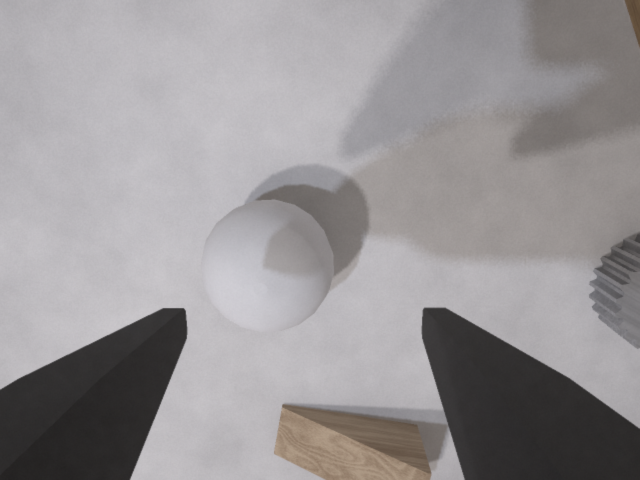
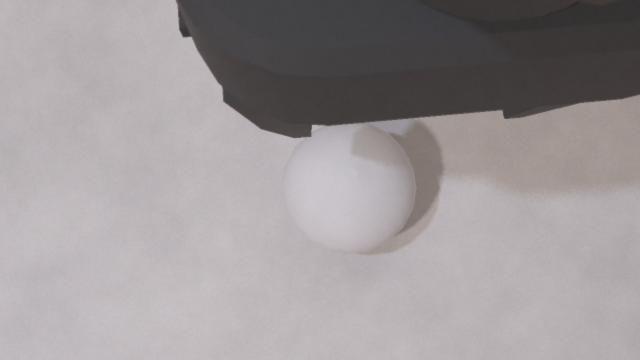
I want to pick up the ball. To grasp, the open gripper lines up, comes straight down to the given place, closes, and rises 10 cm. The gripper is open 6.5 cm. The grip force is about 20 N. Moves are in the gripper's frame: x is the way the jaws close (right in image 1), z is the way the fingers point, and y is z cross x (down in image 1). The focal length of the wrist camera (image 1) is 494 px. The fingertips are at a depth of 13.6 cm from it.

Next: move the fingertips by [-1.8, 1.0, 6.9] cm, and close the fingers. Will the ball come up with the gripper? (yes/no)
yes

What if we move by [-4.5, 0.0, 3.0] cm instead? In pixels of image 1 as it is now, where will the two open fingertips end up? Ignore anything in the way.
[77, 284] and [271, 283]

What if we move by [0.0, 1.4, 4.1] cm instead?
[219, 309] and [398, 308]

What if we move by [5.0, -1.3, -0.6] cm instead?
[371, 283] and [624, 283]

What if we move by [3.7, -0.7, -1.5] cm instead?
[320, 322] and [588, 321]

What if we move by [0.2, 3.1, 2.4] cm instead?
[218, 374] and [409, 373]

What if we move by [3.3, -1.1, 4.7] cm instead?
[309, 238] and [490, 237]

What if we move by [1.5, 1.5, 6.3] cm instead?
[266, 289] and [425, 288]

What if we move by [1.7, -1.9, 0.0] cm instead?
[244, 253] and [489, 253]
